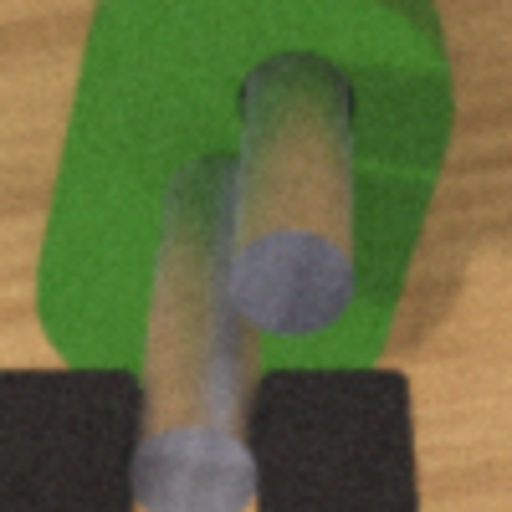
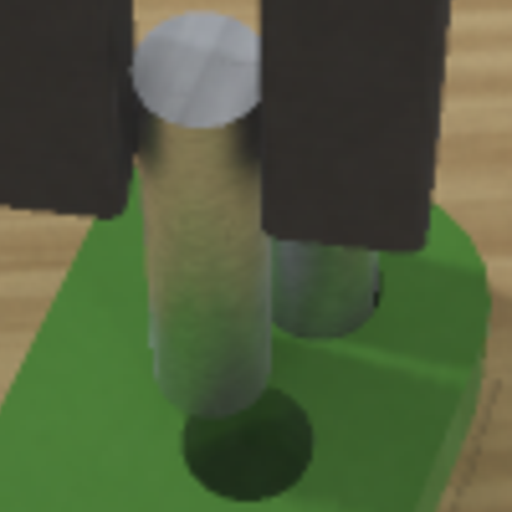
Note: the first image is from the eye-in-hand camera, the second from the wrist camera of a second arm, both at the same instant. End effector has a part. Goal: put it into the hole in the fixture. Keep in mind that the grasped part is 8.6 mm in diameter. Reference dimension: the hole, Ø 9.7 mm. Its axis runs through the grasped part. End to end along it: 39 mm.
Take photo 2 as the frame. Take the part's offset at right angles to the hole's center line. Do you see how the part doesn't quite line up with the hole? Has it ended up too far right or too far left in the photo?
It's ended up too far left.
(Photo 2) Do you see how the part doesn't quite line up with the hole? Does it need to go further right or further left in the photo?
It needs to go further right.
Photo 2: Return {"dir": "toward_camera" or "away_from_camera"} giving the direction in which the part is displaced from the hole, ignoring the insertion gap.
{"dir": "away_from_camera"}
